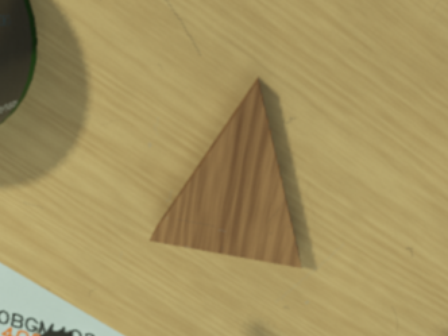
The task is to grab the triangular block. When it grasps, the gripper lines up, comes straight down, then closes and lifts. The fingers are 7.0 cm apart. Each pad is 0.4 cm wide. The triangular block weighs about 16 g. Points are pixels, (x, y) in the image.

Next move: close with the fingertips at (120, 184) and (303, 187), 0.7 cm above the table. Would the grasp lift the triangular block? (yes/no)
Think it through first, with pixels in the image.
Way in: clear.
The fingers overlap it by 0.6 cm from their tips.
Width at the pads: 3.8 cm
Once gripped, the pads press on it about 25° from head-on.
Weight: about 16 g
Center of mass: (236, 195), 0.4 cm horizontally from the middle of where it's gripped
The pads can hold that.
Answer: yes
